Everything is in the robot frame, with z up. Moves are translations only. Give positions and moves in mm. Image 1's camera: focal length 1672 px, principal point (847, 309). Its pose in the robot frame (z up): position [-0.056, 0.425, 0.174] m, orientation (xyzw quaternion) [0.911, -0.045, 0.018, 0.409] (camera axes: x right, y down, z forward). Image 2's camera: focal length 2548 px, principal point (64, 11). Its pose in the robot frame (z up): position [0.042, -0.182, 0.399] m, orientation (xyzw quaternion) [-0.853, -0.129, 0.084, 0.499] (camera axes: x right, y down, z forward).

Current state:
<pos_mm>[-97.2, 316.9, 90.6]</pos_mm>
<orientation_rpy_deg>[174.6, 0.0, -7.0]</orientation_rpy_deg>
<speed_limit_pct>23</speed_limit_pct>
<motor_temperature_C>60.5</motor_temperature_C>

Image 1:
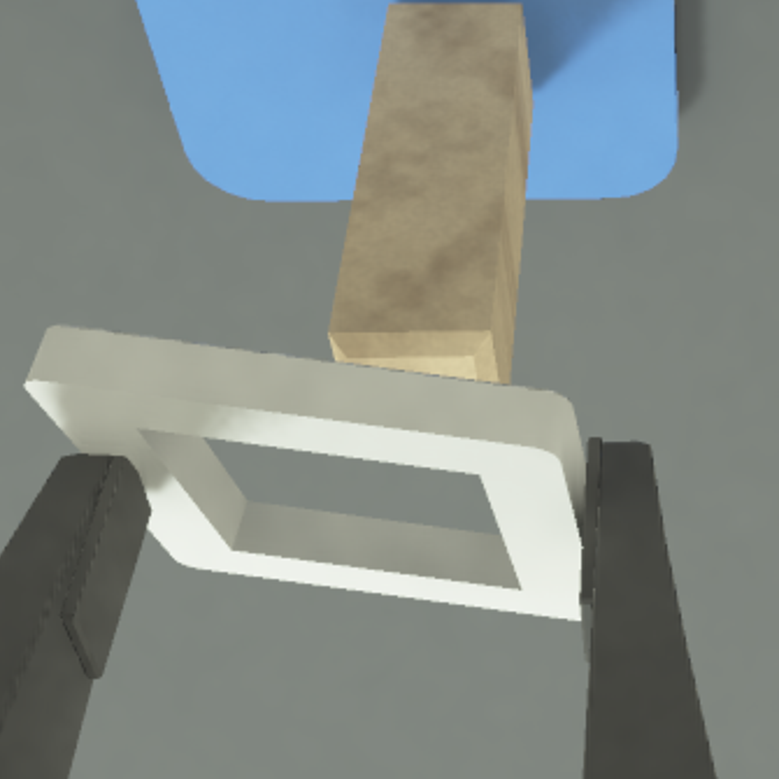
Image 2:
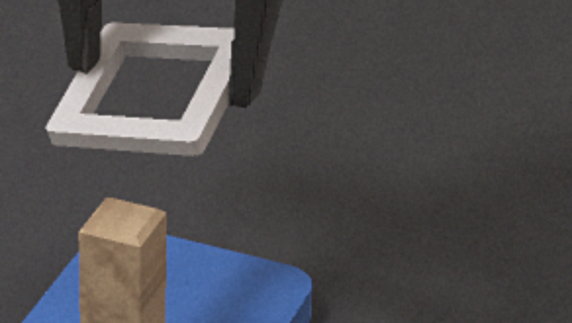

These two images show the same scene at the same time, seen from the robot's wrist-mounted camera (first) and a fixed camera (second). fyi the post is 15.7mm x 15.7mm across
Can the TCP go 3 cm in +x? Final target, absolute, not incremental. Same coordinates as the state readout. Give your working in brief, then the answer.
Now at [-97.2, 316.9, 90.6]
Move by [30.0, 0.0, 0.0]
x: -97.2 + 30.0 = -67.2
y: 316.9 + 0.0 = 316.9
z: 90.6 + 0.0 = 90.6
Final answer: [-67.2, 316.9, 90.6]

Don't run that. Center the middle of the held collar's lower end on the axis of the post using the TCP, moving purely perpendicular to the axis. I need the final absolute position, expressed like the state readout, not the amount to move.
[-99.6, 297.9, 90.6]

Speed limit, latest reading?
23%
